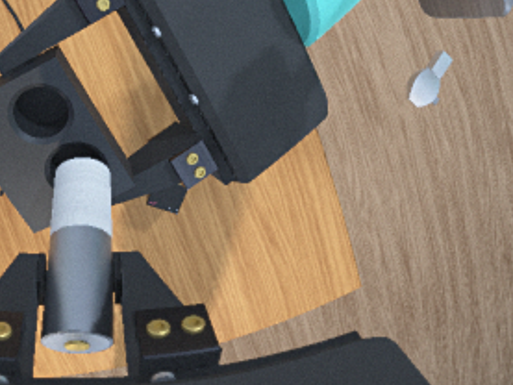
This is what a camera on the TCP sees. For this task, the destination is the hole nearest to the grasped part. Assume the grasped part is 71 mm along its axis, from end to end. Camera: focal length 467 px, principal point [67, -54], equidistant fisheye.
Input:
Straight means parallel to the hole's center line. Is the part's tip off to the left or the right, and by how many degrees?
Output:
The right, 2°
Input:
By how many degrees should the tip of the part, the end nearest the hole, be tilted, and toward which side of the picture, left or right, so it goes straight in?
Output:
2° to the left
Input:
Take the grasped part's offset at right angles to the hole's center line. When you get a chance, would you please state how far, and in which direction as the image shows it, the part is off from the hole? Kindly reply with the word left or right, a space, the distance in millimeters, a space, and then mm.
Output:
right 2.4 mm
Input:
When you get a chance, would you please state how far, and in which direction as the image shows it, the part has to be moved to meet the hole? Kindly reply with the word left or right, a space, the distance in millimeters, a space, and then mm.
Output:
left 2.4 mm
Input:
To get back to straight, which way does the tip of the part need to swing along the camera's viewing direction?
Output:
Away from the camera
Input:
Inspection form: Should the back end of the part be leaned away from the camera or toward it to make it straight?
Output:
The back end should be leaned 22° toward the camera.
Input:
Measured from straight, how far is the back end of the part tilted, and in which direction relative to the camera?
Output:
22°, away from the camera
